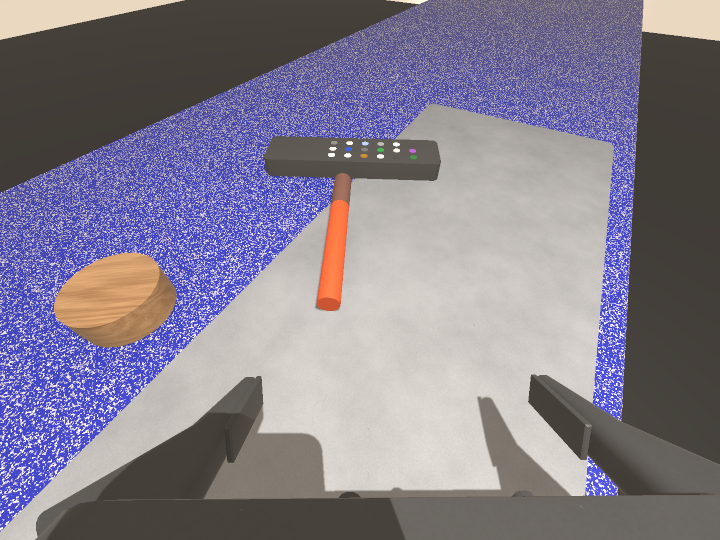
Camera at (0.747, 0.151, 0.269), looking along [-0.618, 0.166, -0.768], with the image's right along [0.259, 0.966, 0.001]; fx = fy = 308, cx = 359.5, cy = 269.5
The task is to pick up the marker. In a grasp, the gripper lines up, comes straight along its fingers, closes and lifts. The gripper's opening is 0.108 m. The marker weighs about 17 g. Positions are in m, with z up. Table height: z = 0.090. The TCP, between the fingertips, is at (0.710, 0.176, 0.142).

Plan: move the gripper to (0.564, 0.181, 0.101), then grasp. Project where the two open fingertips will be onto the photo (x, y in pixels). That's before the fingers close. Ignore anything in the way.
(269, 226) and (404, 226)

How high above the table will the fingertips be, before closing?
0.011 m

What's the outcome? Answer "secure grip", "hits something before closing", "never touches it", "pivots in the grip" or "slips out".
secure grip
